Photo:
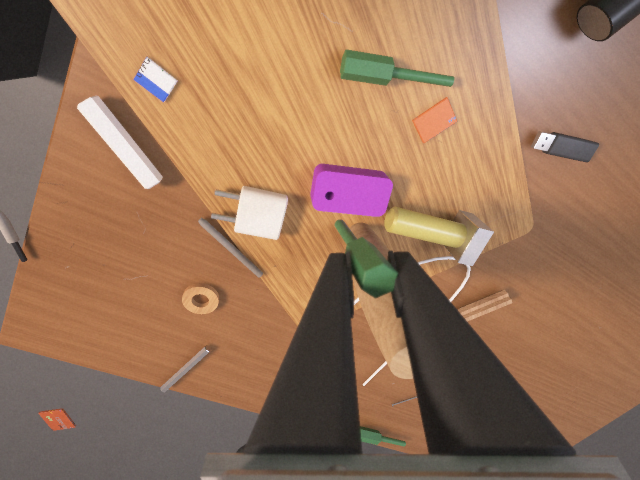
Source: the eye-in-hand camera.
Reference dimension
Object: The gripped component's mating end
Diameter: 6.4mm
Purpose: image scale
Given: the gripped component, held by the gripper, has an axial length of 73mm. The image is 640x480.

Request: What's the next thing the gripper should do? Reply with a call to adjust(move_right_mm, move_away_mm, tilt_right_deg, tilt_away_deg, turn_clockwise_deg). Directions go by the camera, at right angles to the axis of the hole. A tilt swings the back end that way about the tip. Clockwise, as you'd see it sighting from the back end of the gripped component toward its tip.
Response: adjust(0.1, 0.1, -6, 7, 0)
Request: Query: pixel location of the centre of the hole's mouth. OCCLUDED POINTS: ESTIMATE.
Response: (329, 195)
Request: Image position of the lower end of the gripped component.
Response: (339, 224)
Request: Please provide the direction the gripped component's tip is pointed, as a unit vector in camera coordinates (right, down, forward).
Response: [-0.16, -0.37, 0.91]
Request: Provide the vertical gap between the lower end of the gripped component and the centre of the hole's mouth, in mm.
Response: 44.7 mm
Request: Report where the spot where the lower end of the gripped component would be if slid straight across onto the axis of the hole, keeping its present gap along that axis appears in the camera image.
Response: (339, 224)
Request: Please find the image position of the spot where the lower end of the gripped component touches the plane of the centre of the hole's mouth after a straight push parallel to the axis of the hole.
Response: (329, 195)
